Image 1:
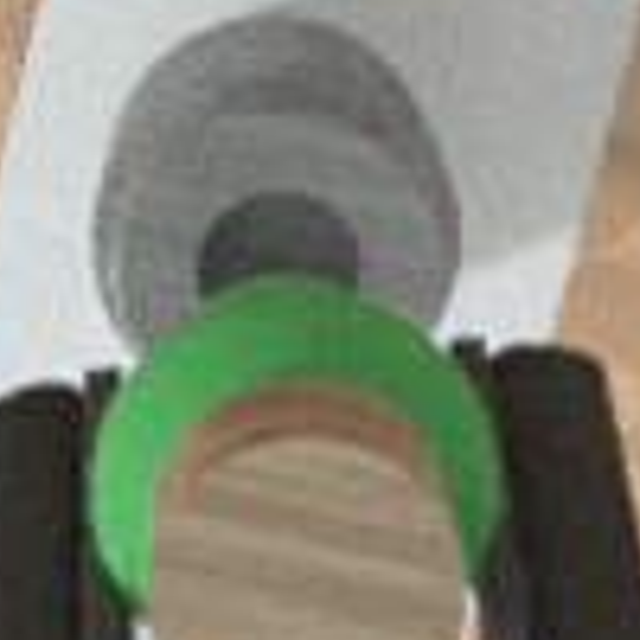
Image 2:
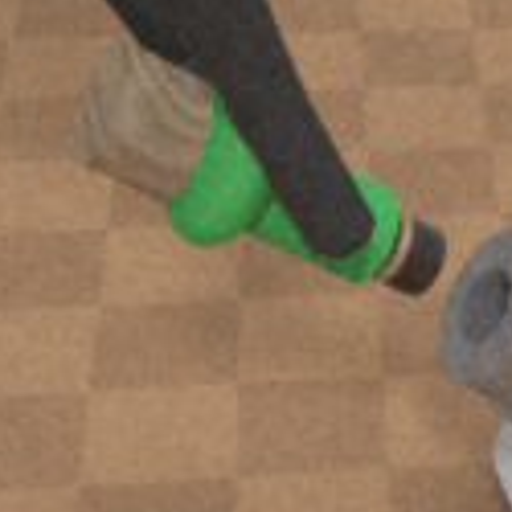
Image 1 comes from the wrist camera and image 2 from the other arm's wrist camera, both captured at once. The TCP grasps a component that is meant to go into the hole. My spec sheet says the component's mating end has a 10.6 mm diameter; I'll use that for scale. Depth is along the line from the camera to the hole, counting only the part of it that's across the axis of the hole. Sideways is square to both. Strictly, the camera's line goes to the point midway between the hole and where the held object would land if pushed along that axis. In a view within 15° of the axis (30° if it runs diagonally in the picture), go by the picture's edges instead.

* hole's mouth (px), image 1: (279, 272)
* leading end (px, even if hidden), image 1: (278, 338)
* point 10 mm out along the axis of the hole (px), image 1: (283, 307)
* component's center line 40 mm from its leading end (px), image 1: (300, 539)
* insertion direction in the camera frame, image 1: [-0.01, -0.13, 0.99]
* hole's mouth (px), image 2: (485, 305)
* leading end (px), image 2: (425, 263)
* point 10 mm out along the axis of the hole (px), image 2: (429, 278)
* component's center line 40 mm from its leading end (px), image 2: (162, 132)
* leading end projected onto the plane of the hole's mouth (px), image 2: (491, 296)
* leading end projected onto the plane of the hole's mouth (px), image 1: (275, 295)
